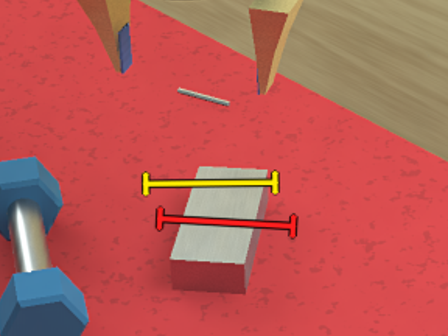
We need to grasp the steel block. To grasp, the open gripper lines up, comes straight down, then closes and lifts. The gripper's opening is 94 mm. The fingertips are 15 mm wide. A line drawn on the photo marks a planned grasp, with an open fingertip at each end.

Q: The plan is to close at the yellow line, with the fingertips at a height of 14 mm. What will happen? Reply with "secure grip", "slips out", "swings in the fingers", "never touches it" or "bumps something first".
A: swings in the fingers
